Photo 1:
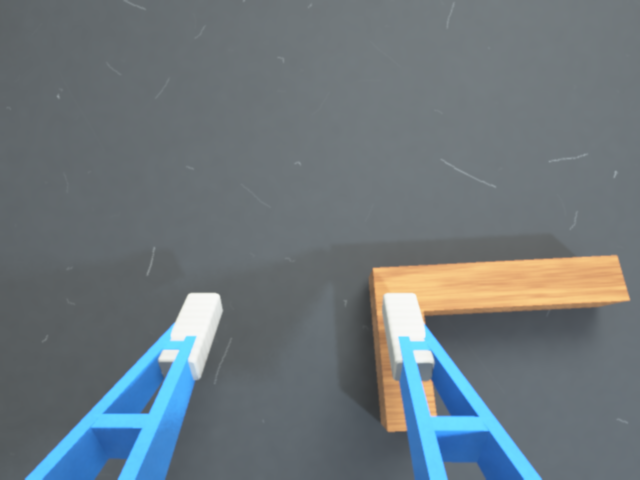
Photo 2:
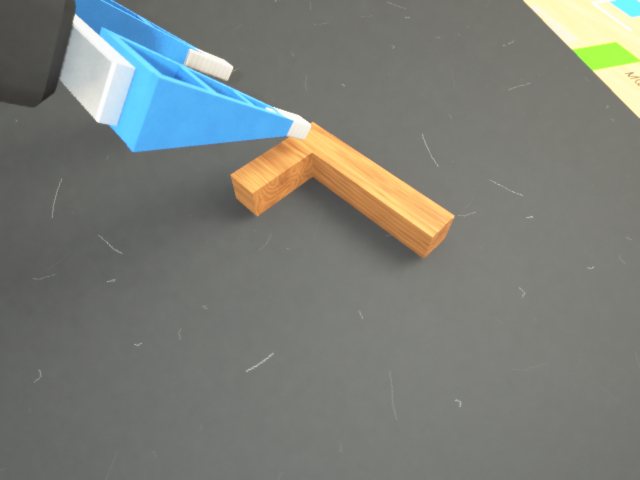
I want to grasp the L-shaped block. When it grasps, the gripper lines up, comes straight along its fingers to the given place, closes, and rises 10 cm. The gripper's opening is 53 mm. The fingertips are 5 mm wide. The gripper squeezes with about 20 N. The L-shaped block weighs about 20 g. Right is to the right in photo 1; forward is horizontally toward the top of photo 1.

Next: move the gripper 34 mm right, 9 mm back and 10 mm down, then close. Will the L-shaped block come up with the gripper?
Yes

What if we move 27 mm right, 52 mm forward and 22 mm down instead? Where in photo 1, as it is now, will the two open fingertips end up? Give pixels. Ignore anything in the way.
(308, 187) and (434, 186)
